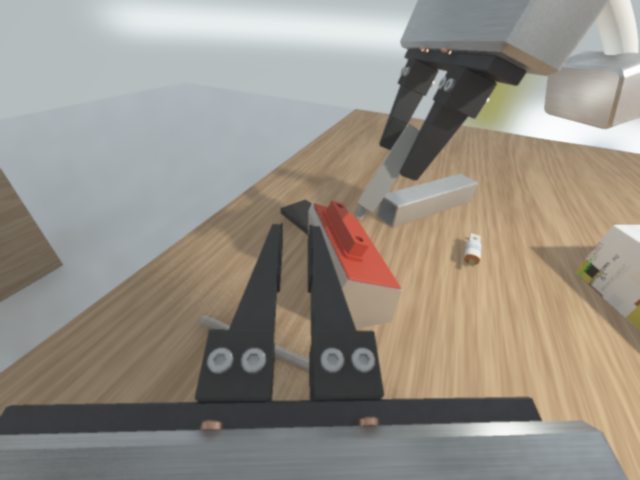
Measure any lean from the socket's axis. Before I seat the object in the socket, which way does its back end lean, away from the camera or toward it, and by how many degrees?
Away from the camera, by 6 degrees.

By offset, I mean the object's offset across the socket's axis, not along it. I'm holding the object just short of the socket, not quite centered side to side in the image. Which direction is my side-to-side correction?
Leftward.

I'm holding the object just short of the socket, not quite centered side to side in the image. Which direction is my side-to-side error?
Rightward.

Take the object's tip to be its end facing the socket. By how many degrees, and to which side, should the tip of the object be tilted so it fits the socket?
3° to the right
